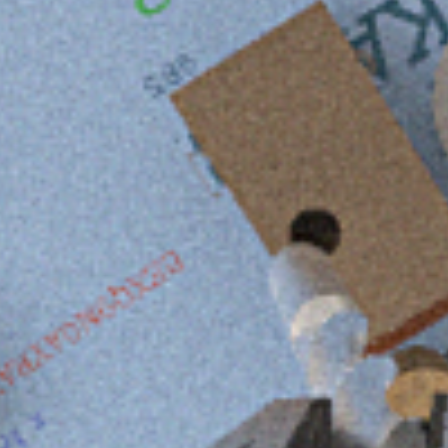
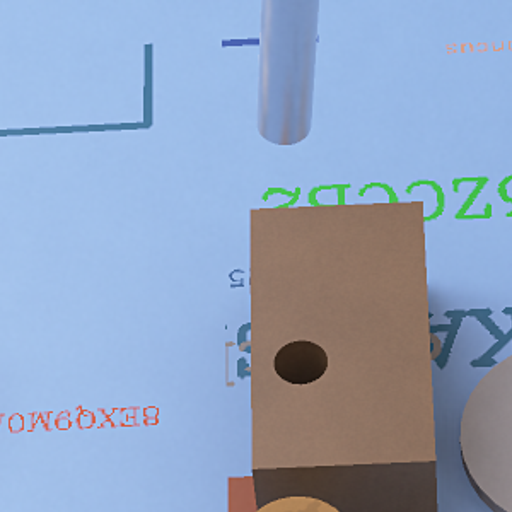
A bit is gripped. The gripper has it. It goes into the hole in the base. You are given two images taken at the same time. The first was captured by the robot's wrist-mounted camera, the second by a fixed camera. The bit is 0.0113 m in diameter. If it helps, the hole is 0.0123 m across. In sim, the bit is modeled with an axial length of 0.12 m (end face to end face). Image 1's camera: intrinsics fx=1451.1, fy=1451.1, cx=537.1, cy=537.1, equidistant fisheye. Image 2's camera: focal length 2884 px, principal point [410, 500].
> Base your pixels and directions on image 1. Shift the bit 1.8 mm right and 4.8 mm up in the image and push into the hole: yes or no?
No. That move goes the wrong way. Tilt the bit's tail end 6 degrees left, pivoting on its leading end. Move the bit 1.8 mm right and 4.8 mm down in the image. Then slide it straight in.
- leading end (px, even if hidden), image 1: [300, 274]
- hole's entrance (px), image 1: [314, 233]
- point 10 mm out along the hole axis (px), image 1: [314, 240]
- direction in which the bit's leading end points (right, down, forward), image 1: [-0.24, -0.34, 0.91]
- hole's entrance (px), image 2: [300, 362]
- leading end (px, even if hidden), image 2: [283, 127]
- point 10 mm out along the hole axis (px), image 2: [298, 336]
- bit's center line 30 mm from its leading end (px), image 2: [288, 31]
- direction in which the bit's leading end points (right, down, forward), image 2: [-0.07, 0.52, 0.85]
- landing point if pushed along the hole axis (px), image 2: [304, 344]
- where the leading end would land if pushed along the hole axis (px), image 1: [306, 213]
